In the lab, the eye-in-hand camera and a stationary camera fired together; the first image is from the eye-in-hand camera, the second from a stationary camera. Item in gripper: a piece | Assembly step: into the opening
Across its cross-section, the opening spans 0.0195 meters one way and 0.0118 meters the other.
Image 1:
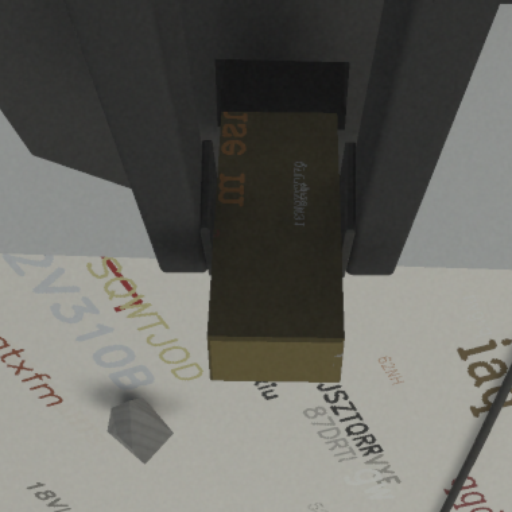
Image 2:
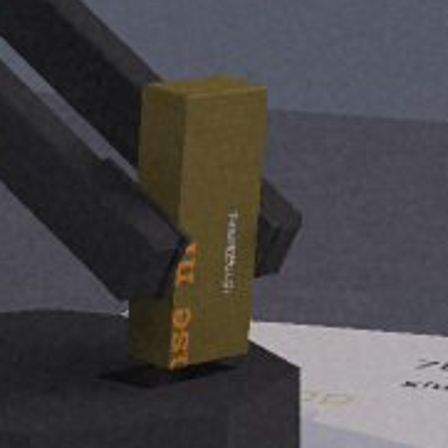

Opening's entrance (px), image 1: (281, 95)
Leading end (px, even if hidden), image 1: (278, 134)
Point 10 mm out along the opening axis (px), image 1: (279, 136)
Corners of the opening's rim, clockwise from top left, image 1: (214, 58), (349, 62), (344, 129), (217, 126)
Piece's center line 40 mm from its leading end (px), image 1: (275, 345)
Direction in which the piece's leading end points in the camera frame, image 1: [0.02, -0.80, 0.60]
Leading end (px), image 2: (186, 356)
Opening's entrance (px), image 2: (166, 372)
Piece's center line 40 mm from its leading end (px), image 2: (204, 101)
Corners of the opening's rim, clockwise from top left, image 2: (92, 376), (184, 354), (239, 367), (147, 390)
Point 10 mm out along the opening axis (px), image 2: (166, 309)
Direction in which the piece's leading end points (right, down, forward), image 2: [-0.12, 0.95, 0.29]
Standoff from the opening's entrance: 3.4 mm
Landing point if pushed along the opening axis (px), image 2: (186, 377)
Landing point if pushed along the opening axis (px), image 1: (279, 121)

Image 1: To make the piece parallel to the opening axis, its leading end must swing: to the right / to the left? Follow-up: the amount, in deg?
Right, 2 degrees

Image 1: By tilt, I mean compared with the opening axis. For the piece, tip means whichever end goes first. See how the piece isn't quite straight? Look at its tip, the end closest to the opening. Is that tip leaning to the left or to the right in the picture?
Left

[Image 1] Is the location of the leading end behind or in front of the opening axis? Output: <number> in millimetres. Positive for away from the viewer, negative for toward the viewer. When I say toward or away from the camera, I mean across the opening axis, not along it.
+4.6

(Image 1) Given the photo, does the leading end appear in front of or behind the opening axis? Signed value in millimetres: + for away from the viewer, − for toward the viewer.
+4.6

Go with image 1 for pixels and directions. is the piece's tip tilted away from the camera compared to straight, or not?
no

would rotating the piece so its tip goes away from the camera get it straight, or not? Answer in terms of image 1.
yes
